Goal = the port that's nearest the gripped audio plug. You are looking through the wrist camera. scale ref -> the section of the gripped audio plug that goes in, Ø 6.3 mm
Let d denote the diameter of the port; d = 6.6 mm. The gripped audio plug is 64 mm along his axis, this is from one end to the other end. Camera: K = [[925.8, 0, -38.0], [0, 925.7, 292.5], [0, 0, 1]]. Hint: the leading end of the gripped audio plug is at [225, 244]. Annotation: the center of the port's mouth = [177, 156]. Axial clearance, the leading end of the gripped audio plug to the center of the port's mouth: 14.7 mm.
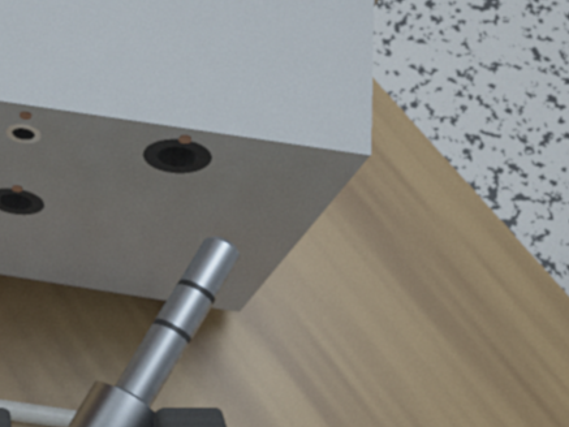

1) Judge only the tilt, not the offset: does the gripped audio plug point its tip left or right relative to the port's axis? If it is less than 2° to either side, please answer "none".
Right
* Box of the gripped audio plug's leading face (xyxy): [212, 236, 237, 252]
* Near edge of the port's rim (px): [177, 146]
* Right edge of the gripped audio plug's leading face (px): [237, 250]
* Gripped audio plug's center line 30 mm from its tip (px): [128, 402]
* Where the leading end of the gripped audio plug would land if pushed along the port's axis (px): [231, 164]
